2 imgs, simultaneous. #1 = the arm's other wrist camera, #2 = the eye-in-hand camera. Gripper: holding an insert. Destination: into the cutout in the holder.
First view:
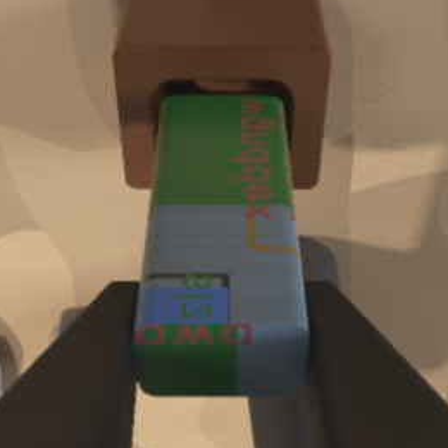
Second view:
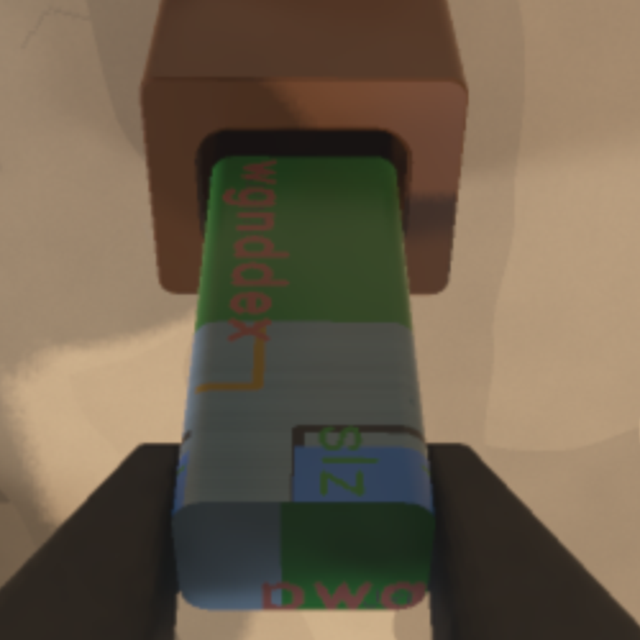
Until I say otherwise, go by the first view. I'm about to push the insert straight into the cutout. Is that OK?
Yes. It's lined up and straight, so guide it straight in.
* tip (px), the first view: [222, 130]
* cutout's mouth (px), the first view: [222, 124]
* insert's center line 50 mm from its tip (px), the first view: [221, 303]
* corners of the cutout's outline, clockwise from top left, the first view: [151, 81], [292, 82], [286, 163], [157, 162]
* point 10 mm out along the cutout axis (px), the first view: [222, 151]
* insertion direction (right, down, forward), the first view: [-0.01, -0.68, 0.73]
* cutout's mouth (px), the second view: [303, 195]
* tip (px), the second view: [304, 209]
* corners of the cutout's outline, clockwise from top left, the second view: [198, 131], [409, 131], [401, 254], [206, 254]
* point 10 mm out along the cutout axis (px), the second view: [303, 235]
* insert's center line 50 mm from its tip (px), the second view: [303, 470]
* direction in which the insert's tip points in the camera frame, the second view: [-0.01, -0.69, 0.73]
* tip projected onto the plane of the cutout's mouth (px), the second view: [304, 197]
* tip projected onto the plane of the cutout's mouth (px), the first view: [222, 122]
